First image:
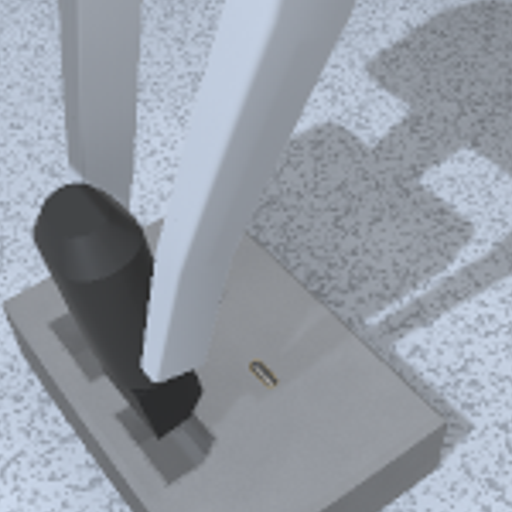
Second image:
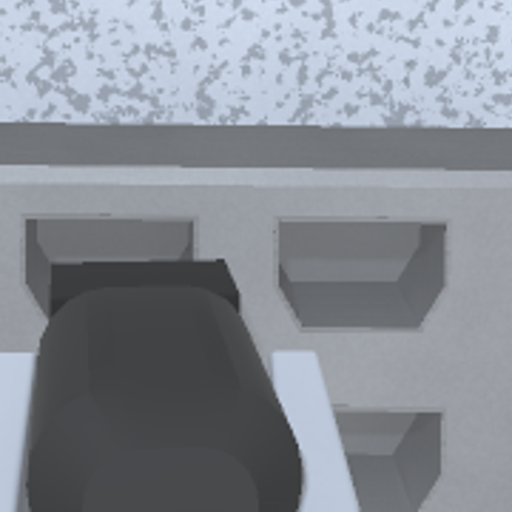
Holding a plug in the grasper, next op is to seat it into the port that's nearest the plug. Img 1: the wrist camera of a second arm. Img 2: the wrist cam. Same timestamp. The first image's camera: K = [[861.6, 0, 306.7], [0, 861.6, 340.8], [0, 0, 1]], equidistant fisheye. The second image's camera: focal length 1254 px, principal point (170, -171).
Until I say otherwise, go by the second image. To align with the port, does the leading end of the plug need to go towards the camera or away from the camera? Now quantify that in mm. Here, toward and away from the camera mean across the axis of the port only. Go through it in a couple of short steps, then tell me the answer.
The second image: tip at (138, 316), port at (109, 272)
The first image: tip at (158, 389), port at (168, 431)
Let g be the gap along the axis, d the offset away from the second image's camera, and s the offset to the right in the second image
s ≈ 4.3 mm
In the second image it looks 5.2 mm out along the axis: 0.37 g + 0.93 d - 0.03 s = 5.2
In the first image it looks 9.8 mm out along the axis: 0.56 g + 0.26 d + 0.79 s = 9.8
Solving: g = 10.8 mm, d = 1.4 mm
So: 1.4 mm towards

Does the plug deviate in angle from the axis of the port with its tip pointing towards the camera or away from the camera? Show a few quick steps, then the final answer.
If it were straight, the plug would be seen about 23° from end-on
It's seen about 17° from end-on
Its tail end leans 23 - 17 = 6° towards the camera, so its tip points away from the camera
So: Away

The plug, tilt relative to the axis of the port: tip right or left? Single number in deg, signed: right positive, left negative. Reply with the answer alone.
-3

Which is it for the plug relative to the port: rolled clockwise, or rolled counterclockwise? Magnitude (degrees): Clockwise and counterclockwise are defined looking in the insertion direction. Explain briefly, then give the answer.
Across its tip, its midline runs from (51, 318) to (224, 314)
Matched to the port, that would run from (51, 317) to (224, 315)
So it's rolled about 1° counterclockwise
So: 1° counterclockwise
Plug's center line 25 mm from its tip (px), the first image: (125, 319)
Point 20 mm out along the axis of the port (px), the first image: (155, 380)
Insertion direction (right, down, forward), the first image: [0.00, 0.63, 0.78]
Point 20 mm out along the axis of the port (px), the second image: (103, 334)
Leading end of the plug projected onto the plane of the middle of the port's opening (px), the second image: (139, 284)
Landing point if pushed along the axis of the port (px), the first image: (164, 416)
